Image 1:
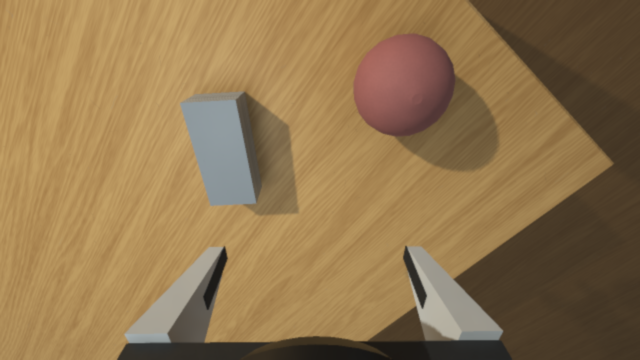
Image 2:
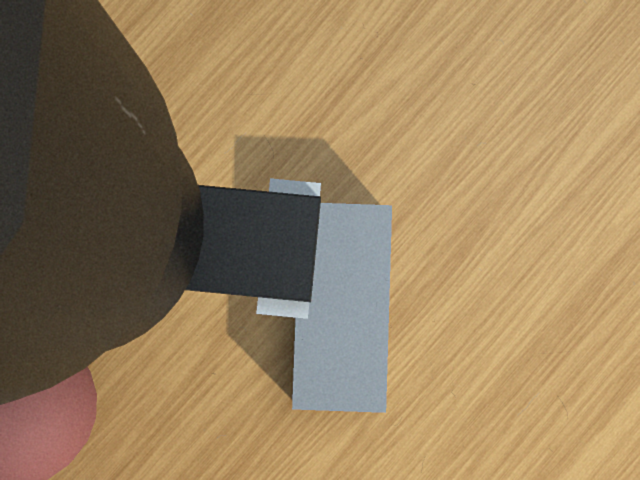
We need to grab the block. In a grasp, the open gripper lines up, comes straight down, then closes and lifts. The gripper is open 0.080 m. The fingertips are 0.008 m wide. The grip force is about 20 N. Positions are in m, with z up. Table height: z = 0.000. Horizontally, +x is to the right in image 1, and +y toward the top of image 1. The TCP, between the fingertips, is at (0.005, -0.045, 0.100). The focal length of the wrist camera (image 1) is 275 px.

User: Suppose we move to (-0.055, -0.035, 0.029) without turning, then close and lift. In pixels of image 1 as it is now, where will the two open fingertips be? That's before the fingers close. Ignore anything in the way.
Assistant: (162, 163) and (285, 163)

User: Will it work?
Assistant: No

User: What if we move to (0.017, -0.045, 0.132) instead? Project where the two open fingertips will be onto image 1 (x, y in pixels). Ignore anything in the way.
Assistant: (236, 318) and (464, 317)

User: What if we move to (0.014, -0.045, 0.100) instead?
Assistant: (246, 252) and (423, 251)

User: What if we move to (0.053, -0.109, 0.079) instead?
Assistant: (329, 302) and (454, 302)
